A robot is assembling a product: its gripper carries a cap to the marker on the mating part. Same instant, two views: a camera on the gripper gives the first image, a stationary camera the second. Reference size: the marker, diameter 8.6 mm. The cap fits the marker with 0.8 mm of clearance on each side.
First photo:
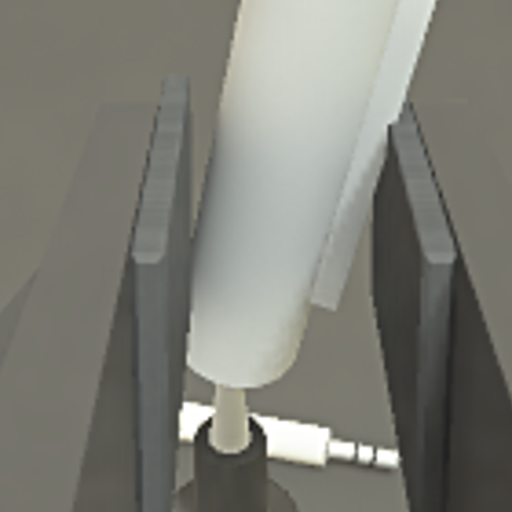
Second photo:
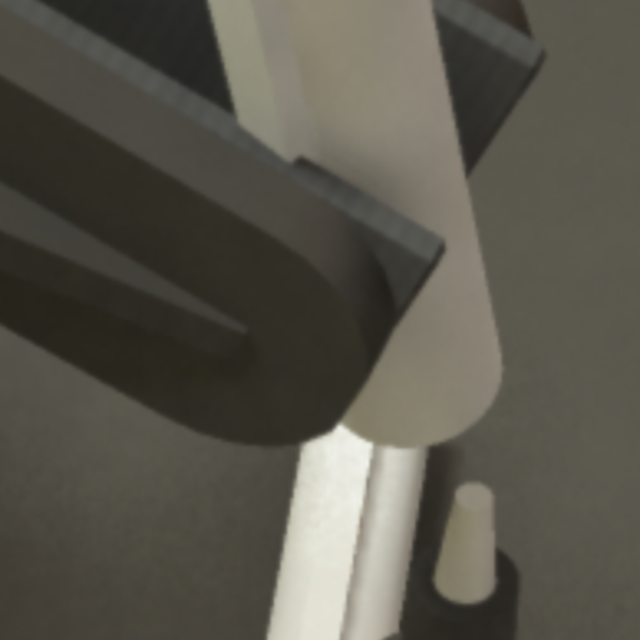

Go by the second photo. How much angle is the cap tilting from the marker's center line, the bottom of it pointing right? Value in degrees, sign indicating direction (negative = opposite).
11
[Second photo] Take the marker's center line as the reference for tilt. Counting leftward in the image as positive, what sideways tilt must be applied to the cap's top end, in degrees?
-11°
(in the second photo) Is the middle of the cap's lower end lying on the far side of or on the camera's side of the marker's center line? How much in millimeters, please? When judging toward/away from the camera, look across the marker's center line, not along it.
0.5 mm to the far side
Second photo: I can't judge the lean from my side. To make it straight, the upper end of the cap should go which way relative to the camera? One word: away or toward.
away
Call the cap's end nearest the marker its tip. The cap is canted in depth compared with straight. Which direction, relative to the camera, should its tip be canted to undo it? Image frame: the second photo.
Toward the camera
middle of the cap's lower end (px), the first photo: [236, 338]
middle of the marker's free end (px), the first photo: [229, 380]
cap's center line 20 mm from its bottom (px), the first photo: [271, 199]
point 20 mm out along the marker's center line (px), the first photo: [227, 230]
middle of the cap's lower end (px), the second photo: [413, 378]
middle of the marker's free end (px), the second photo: [474, 496]
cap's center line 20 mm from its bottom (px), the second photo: [372, 191]
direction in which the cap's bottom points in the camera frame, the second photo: [0.18, 0.52, 0.83]
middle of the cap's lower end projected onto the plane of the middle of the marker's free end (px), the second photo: [404, 483]
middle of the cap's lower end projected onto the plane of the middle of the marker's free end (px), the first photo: [236, 414]
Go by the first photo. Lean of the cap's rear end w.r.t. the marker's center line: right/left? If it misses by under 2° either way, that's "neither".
right
